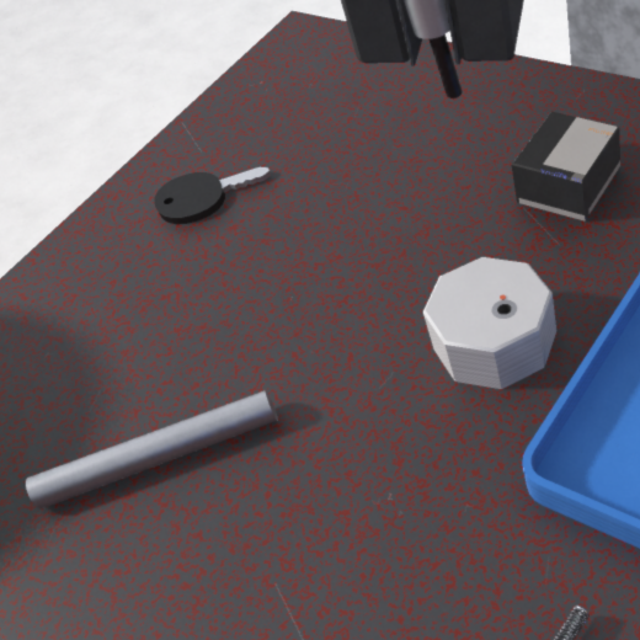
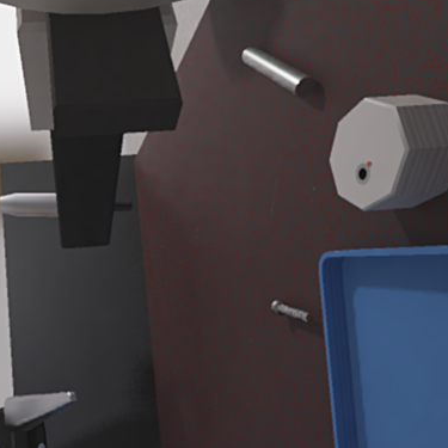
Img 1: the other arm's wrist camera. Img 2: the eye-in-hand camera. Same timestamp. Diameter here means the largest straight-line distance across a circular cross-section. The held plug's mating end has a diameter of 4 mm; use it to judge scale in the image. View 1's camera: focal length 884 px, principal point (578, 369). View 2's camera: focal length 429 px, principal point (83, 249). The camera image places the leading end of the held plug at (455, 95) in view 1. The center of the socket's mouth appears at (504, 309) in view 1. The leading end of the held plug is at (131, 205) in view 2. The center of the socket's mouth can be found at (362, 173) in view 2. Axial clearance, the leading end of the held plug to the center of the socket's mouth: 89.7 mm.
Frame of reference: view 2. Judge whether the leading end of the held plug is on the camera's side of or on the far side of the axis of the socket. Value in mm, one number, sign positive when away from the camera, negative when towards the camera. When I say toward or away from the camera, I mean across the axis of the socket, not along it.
8.9

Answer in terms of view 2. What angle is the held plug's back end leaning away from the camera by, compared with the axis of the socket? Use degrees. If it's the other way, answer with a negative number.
3

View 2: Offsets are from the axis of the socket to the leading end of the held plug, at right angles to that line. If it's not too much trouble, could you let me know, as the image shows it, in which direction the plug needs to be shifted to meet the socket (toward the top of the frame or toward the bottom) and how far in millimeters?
Toward the top of the frame, 6.1 mm

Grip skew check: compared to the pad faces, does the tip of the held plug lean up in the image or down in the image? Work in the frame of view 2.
down

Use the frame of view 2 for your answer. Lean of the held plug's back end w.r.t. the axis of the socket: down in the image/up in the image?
up

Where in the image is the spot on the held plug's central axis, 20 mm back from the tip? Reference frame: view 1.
(431, 18)

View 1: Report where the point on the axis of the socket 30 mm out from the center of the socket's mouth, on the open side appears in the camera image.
(492, 243)

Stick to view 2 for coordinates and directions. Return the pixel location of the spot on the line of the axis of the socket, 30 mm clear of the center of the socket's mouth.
(287, 179)

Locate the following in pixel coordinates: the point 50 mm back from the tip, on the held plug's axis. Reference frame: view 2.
(7, 204)

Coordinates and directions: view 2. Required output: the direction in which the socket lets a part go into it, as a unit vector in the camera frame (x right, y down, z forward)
[1.00, -0.08, 0.04]

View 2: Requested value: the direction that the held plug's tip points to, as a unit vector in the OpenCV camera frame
[1.00, 0.01, 0.00]

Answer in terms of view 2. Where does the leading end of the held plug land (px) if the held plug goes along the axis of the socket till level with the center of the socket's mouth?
(347, 190)

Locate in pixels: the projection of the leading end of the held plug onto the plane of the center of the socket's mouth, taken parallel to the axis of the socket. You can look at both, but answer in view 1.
(501, 334)

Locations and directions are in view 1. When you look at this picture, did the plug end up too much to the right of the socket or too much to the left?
left
